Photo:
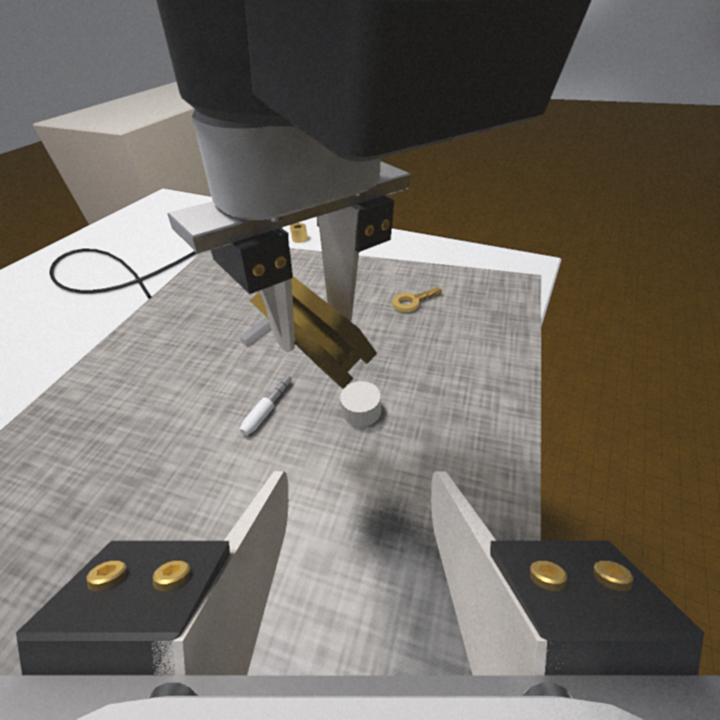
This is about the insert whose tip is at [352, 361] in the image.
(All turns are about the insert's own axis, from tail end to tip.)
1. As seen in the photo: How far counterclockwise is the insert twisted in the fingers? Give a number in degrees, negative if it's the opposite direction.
28.9
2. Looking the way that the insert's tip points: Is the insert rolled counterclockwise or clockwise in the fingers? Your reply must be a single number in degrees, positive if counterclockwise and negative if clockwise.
-28.9
